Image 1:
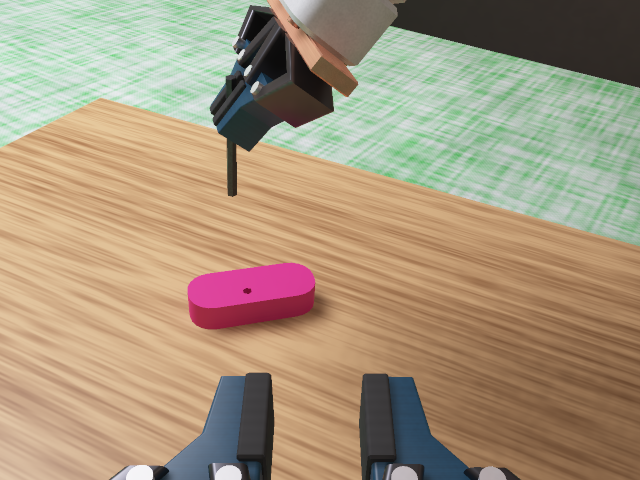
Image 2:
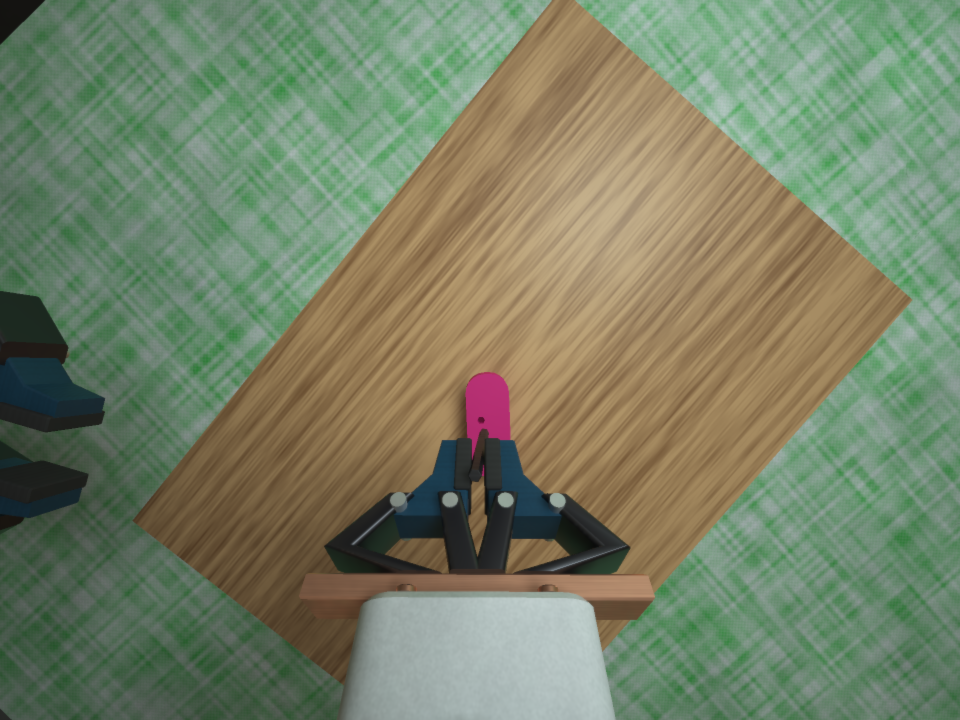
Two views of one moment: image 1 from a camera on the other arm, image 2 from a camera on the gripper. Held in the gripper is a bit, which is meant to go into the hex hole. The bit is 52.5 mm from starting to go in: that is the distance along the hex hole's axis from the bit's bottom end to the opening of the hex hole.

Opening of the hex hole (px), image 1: (247,290)
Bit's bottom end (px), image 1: (232,194)
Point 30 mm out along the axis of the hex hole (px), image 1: (246,238)
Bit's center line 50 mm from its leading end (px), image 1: (230,83)
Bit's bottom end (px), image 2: (484,432)
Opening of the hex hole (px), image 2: (481,420)
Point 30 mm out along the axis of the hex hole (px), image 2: (481,433)
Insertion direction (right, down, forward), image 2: [0.00, -0.05, 1.00]
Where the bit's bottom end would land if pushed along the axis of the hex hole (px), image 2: (482,410)
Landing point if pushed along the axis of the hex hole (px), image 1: (234,291)

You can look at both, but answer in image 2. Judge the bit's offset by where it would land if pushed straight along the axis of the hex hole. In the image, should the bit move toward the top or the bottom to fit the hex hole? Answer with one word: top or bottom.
bottom

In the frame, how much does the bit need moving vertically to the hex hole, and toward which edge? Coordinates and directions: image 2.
5.7 mm, toward the bottom edge

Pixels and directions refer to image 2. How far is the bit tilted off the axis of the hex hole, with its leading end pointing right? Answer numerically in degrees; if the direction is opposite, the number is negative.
+4

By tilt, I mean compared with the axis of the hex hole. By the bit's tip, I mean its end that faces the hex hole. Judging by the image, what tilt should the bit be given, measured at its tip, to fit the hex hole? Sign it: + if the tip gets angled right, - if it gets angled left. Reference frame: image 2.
-4°

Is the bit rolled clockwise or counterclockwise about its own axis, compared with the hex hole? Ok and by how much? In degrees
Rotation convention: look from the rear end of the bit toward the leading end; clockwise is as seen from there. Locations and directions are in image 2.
Can't tell exactly from this view: somewhere between 14° clockwise and 18° counterclockwise. I'd look again from closer, or from another side.

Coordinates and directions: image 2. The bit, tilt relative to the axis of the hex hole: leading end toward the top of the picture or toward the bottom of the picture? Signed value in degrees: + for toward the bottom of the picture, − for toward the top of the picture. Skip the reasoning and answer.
0
